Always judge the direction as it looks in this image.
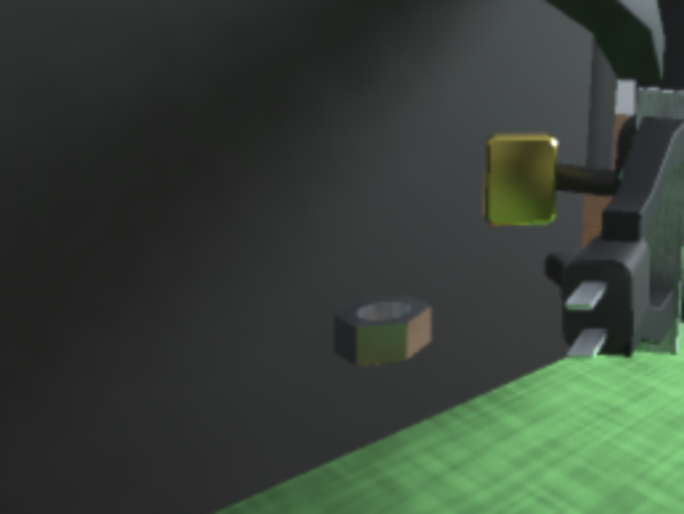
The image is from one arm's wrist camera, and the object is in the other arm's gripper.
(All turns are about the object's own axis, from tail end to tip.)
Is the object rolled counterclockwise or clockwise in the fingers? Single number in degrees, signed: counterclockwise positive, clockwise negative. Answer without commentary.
+5
